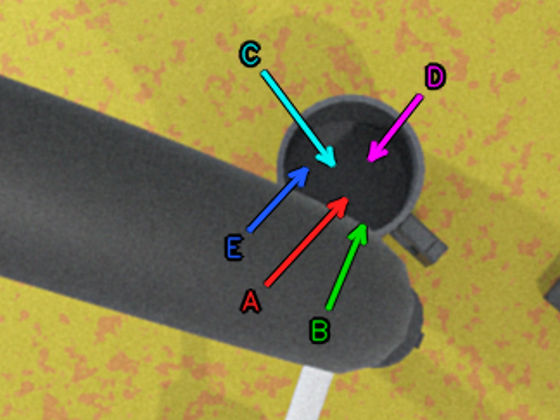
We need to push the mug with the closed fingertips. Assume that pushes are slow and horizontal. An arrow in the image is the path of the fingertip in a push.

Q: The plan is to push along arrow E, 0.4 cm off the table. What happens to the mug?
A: It slides, and turns clockwise by about 20° (seen from above).
